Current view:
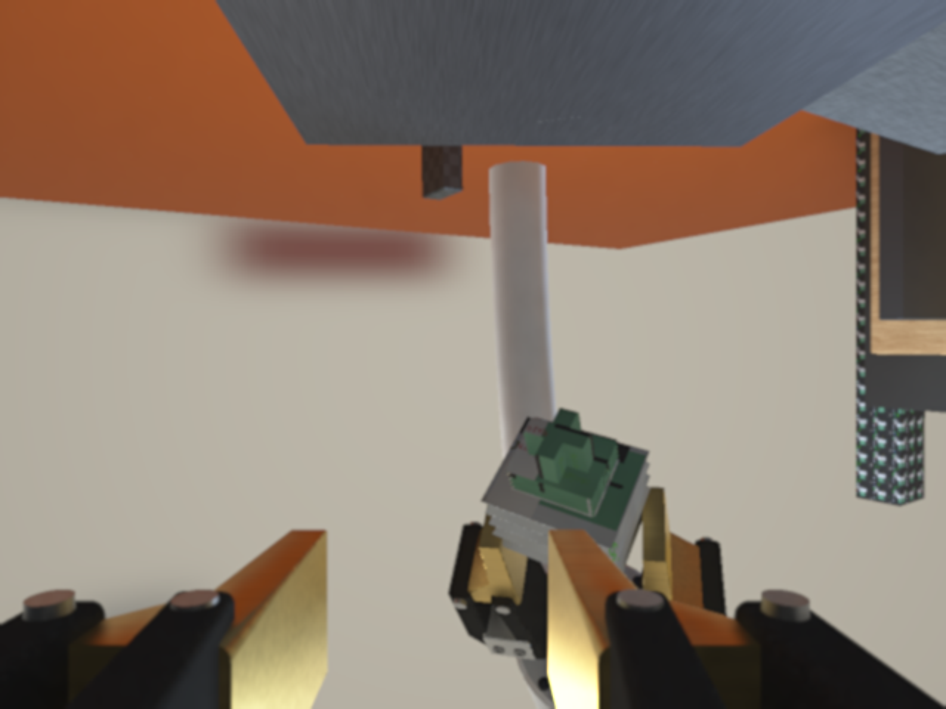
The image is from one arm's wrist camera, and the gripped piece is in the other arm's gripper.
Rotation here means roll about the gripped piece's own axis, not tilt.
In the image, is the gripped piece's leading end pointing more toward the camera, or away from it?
toward
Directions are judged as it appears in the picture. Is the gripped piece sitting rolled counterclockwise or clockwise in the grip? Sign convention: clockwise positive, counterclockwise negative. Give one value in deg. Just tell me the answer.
17
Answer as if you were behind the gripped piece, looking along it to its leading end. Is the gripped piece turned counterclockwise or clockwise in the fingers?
counterclockwise
